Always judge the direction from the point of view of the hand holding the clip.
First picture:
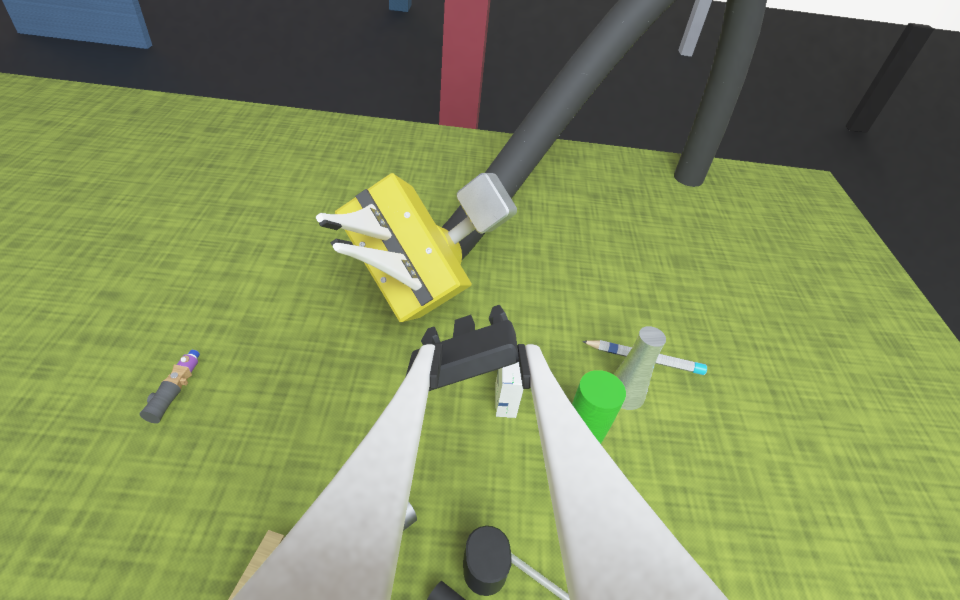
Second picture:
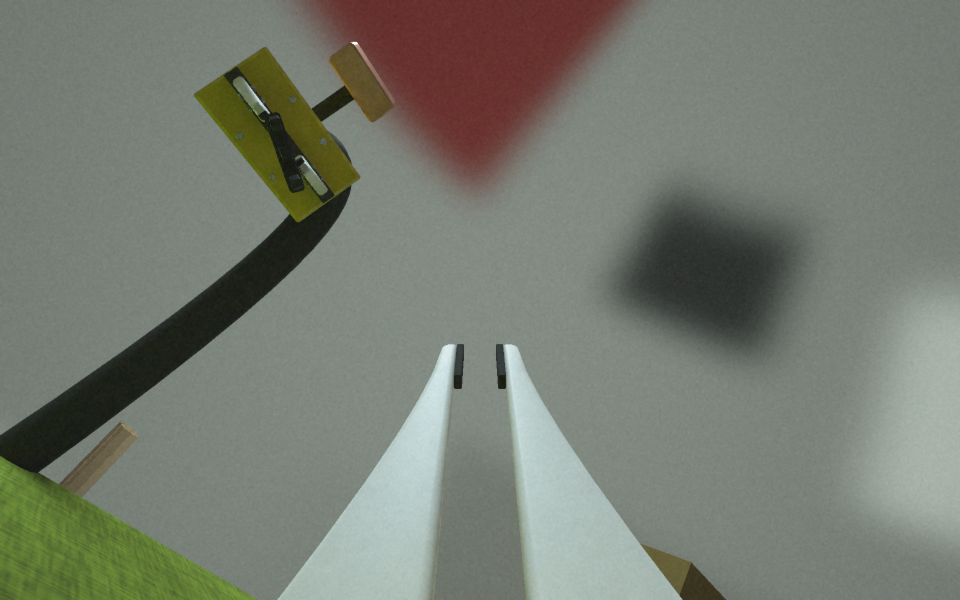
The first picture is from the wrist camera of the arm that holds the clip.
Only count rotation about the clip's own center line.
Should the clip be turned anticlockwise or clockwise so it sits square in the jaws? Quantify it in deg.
20° clockwise
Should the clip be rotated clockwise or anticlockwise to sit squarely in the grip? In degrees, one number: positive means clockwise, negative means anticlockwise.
+20
